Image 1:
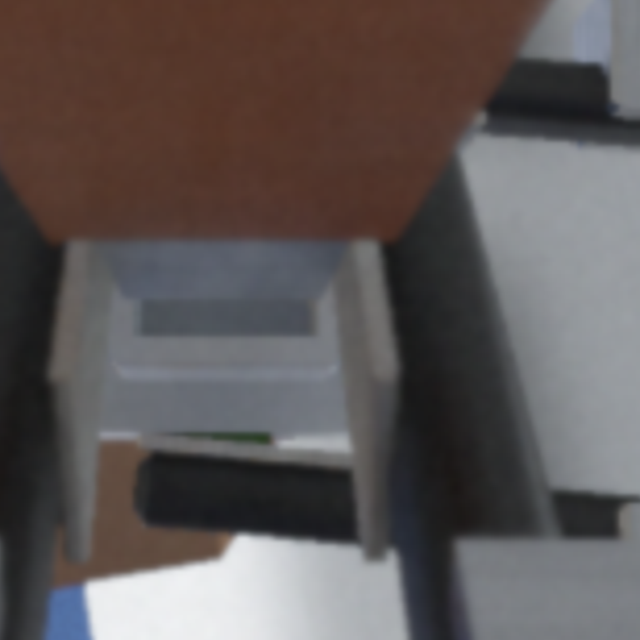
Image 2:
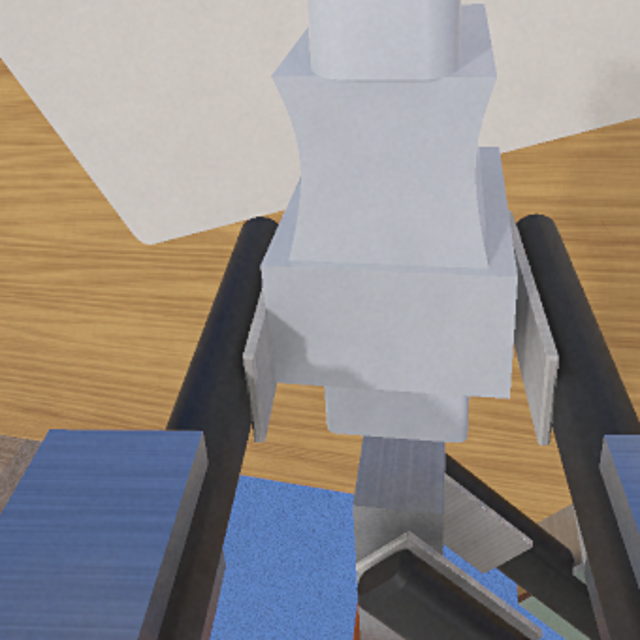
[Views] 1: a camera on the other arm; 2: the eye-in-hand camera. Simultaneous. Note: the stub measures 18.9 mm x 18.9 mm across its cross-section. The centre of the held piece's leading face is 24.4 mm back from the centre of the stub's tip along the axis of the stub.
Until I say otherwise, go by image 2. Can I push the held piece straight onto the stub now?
Yes. It's lined up and straight, so push it straight on.
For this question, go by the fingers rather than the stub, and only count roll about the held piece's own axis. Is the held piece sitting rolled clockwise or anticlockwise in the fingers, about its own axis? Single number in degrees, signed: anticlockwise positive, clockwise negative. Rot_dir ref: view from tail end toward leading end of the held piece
-4.9
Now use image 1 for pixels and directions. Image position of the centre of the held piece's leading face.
(224, 243)
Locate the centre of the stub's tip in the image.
(221, 199)
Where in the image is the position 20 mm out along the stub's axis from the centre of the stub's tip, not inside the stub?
(222, 233)
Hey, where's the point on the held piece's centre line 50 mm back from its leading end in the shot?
(224, 298)
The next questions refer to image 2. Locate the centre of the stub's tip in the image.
(401, 470)
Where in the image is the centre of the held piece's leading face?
(400, 386)
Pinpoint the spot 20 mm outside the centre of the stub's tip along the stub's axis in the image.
(399, 401)
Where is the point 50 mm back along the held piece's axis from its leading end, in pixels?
(396, 168)
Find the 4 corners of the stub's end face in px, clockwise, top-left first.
(363, 432), (445, 439), (444, 514), (352, 505)
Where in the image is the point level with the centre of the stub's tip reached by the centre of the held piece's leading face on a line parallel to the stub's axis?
(402, 471)
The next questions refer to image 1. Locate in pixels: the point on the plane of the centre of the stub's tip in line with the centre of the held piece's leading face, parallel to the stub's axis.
(224, 202)
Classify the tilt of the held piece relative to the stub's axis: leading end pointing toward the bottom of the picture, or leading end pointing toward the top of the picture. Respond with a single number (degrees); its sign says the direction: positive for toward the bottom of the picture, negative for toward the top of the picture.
0.1
